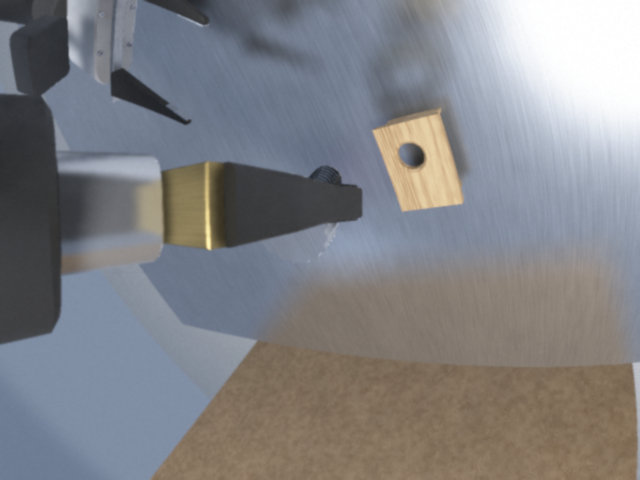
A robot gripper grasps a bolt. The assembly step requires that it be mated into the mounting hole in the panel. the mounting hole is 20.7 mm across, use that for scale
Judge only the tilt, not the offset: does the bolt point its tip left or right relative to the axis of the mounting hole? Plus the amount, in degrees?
left, 3°

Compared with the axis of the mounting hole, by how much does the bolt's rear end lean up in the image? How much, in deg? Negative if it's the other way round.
1
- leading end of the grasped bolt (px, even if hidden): (328, 178)
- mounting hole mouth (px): (410, 157)
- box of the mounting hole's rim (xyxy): [396, 143, 424, 170]
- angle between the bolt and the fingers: 30°
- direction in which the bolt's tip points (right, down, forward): [0.40, -0.57, 0.71]
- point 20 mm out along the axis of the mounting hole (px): (402, 168)
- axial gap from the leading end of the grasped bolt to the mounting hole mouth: 45 mm
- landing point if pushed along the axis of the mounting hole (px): (354, 152)
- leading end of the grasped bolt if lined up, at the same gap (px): (391, 185)
